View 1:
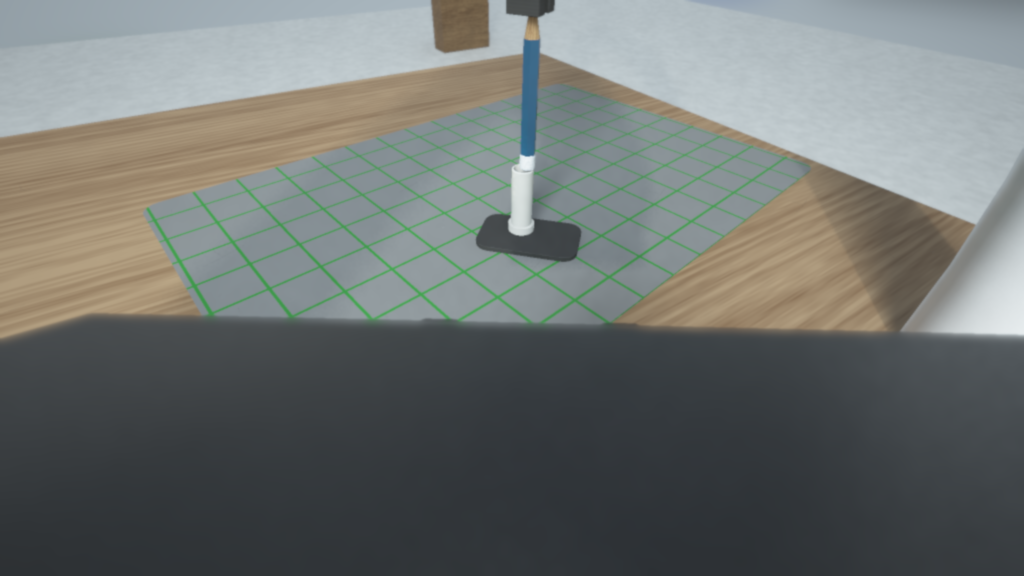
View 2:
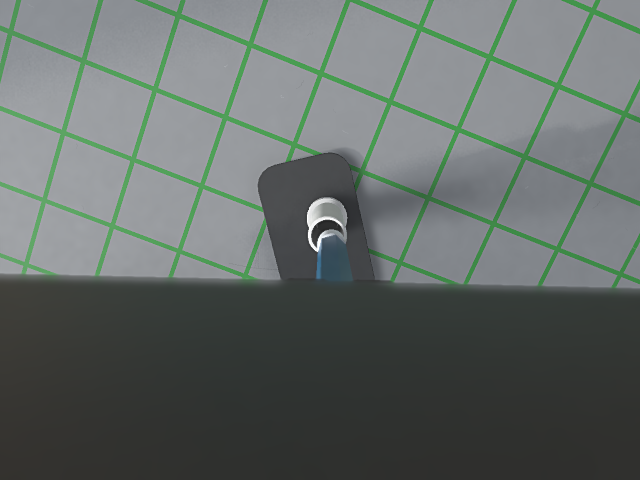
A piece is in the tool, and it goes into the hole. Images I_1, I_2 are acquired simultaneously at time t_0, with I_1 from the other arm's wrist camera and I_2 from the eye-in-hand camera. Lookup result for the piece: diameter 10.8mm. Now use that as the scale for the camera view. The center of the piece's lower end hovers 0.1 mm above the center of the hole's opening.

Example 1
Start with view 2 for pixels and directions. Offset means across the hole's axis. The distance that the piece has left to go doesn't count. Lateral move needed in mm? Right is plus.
-1.5 mm
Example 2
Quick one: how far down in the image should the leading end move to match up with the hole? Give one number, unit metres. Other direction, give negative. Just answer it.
-0.0026
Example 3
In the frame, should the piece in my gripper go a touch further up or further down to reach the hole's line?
up
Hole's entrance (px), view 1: [522, 168]
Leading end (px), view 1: [527, 168]
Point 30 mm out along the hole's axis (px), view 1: [524, 126]
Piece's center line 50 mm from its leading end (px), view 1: [530, 94]
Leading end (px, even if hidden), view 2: [331, 242]
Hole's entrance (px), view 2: [327, 235]
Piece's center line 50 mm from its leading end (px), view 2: [333, 276]
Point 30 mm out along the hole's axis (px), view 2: [328, 252]
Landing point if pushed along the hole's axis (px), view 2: [331, 242]
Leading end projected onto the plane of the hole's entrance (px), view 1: [527, 168]
